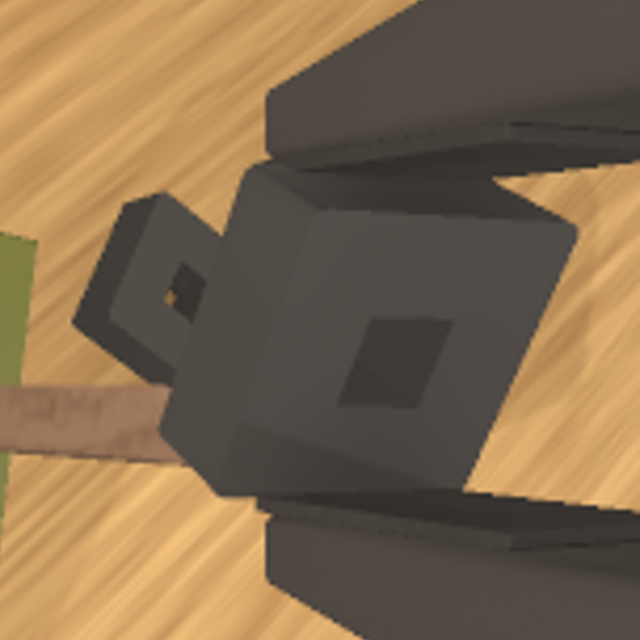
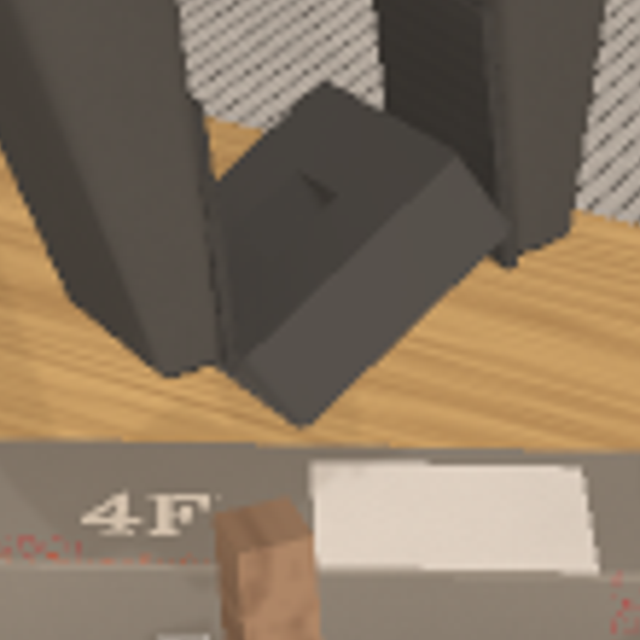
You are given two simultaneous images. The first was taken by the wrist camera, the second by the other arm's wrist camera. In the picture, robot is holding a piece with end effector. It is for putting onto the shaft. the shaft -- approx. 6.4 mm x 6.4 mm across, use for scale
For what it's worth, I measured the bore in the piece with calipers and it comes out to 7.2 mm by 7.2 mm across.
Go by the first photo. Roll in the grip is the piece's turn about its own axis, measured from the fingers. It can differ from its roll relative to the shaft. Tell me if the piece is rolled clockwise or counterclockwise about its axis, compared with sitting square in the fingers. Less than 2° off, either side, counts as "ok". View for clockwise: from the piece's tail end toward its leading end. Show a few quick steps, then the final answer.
Across its leading end, its midline runs from (275,436) to (375,170)
Square in the fingers, that would run from (278,436) to (372,170)
So it's rolled about 1° clockwise
Answer: ok
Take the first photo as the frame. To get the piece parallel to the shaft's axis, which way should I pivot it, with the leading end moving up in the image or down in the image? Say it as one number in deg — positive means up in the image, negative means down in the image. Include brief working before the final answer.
Leading end at (323,309)
10 mm back along its center line: (409,374)
If it were straight, that would be at (436,302)
The difference has a component of 70.7 px down in the image
At about 14.39 px/mm, that's 70.7 / 14.39 = 4.9 mm
Its tail end leans asin(4.9 / 10) = 29° that way, so its leading end points up in the image
Answer: -29
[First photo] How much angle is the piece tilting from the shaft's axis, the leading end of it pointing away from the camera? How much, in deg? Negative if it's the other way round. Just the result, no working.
7
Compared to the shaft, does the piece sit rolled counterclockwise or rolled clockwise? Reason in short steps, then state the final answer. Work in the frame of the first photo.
Across its leading end, its midline runs from (275,436) to (375,170)
Matched to the shaft, that would run from (255,434) to (397,174)
So it's rolled about 10° counterclockwise
Answer: Counterclockwise
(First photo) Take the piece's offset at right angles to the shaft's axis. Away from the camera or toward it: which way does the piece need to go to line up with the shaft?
away
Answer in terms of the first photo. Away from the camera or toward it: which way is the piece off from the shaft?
toward
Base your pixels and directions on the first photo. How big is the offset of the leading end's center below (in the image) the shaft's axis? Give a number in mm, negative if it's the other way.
-9.4
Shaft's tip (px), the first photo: (182,426)
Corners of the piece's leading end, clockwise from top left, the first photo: (243,161), (499,179), (391,436), (152,436)
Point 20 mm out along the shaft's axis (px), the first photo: (368,434)
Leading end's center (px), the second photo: (342,287)
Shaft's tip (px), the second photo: (262,525)
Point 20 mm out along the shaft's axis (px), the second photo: (245,304)
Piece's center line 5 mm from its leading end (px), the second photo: (308,244)
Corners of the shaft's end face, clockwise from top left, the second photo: (212,514), (288,496), (314,536), (237,554)
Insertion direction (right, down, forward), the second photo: [0.07, 0.85, 0.53]
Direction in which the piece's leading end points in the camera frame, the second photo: [0.54, 0.63, 0.55]
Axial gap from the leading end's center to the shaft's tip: 17.7 mm
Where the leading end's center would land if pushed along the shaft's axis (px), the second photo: (354,479)
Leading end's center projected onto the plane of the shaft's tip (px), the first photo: (164,319)
